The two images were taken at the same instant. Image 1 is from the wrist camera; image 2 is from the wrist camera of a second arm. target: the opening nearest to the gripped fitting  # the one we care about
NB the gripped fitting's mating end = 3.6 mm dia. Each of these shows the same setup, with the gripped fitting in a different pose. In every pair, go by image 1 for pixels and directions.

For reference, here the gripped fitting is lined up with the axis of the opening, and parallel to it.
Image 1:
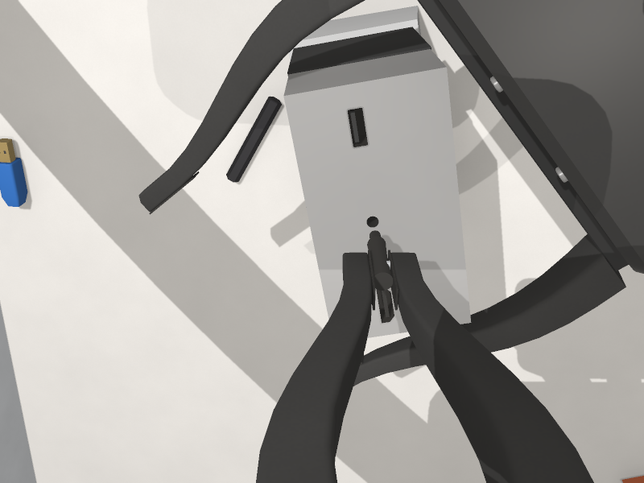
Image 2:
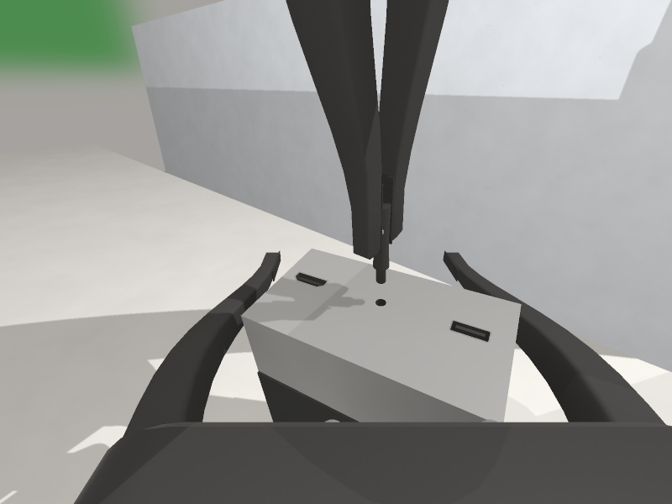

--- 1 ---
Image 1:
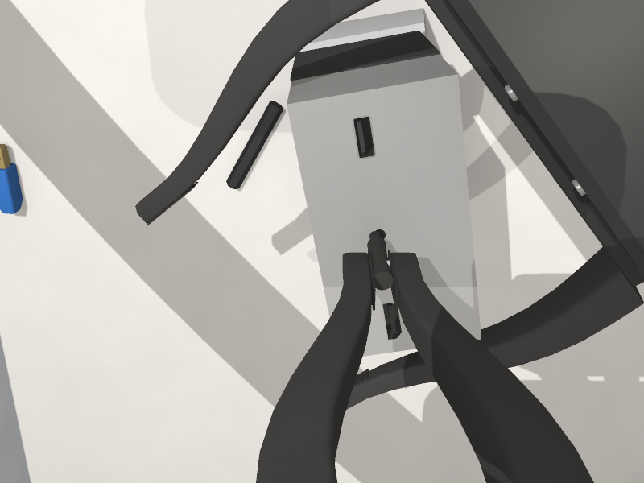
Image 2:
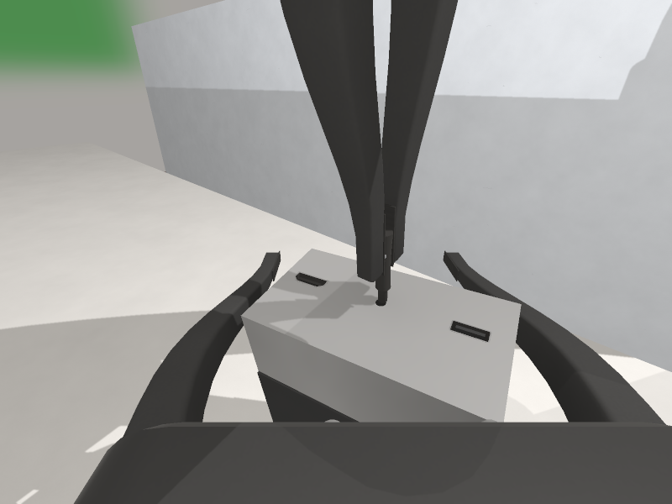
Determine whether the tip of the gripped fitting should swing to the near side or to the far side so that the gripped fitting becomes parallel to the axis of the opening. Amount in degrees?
Near side, 1°
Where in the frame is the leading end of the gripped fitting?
(374, 235)
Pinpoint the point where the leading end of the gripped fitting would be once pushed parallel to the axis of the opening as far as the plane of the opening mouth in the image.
(374, 235)
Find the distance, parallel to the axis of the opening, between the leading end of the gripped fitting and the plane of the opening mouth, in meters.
0.0002 m
